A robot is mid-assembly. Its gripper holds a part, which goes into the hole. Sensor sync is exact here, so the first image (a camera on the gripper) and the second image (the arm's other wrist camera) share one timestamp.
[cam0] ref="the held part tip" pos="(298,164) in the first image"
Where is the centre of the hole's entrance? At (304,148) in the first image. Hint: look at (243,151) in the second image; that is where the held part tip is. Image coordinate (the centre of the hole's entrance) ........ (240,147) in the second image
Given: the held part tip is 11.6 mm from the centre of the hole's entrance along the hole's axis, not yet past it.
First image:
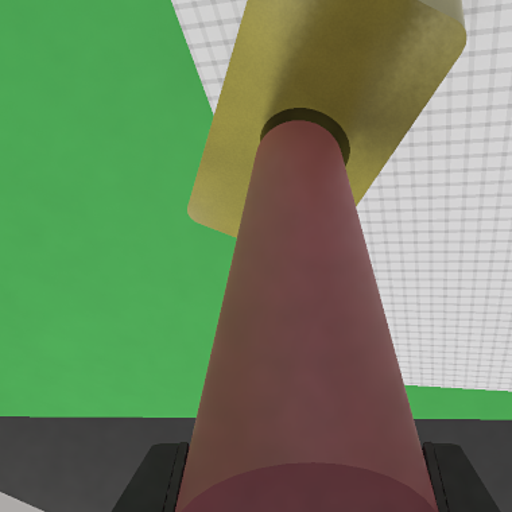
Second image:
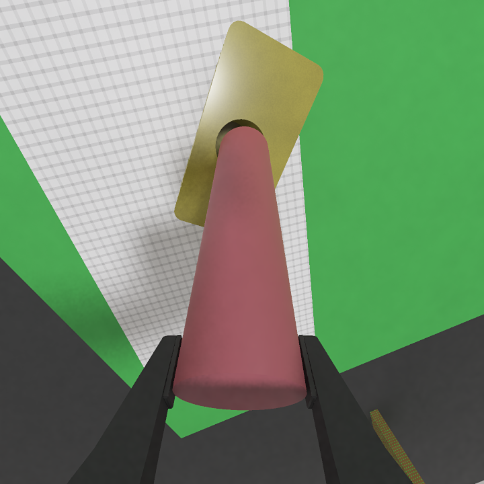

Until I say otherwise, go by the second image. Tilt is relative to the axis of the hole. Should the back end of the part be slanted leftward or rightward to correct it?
It should be slanted rightward.

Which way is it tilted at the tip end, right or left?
right

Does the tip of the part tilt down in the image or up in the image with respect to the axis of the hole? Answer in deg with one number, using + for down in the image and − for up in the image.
-19

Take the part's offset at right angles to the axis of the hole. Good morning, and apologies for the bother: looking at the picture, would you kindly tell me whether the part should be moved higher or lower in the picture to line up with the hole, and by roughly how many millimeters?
Higher, by 2 mm

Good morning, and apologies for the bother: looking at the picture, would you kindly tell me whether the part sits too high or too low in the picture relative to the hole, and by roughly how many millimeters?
Too low, by 2 mm
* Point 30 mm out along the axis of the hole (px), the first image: (288,204)
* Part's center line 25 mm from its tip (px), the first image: (299,192)
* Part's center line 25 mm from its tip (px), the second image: (243,171)
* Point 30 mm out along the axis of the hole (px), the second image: (250,151)
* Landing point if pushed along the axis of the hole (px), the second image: (240,150)
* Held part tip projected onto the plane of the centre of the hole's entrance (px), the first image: (304,144)
